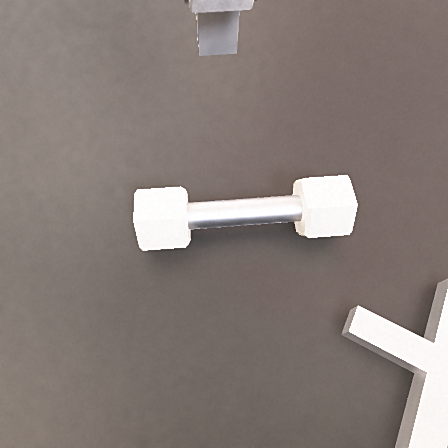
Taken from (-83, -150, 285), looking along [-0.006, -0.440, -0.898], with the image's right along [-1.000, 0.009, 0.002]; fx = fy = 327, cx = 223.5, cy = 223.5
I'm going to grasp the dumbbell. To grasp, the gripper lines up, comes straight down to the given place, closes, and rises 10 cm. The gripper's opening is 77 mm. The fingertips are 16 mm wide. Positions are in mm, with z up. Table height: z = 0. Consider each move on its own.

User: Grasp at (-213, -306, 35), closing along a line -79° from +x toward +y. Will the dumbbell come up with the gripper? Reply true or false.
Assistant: false

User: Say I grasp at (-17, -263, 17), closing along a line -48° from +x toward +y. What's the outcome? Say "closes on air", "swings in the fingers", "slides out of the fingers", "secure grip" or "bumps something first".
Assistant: slides out of the fingers

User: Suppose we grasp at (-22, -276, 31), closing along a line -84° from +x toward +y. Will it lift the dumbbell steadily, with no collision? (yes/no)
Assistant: no
